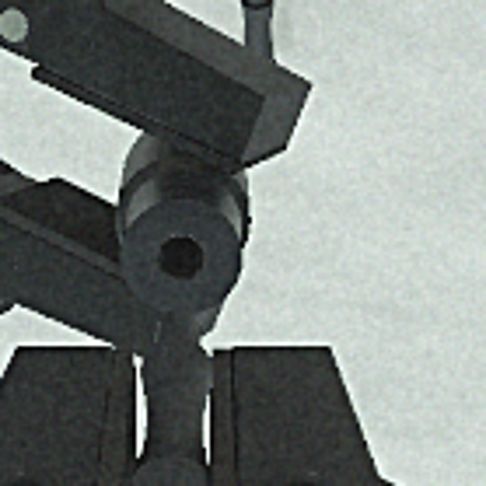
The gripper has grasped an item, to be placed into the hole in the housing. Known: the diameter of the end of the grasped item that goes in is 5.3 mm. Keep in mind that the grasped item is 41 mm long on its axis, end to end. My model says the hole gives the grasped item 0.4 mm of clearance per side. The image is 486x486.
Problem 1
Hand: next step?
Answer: It's lined up and straight, so slide it straight in.
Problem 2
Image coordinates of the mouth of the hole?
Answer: (181, 257)
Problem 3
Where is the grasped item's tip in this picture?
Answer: (178, 327)
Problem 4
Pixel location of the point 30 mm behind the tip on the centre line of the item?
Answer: (174, 440)
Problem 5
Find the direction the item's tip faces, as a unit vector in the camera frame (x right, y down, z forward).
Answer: [0.01, -0.39, 0.92]
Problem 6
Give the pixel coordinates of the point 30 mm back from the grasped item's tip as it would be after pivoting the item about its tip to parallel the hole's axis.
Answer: (174, 440)
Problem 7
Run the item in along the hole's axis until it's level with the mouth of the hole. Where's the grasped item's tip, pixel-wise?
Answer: (181, 259)
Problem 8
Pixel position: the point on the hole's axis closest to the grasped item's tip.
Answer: (178, 325)
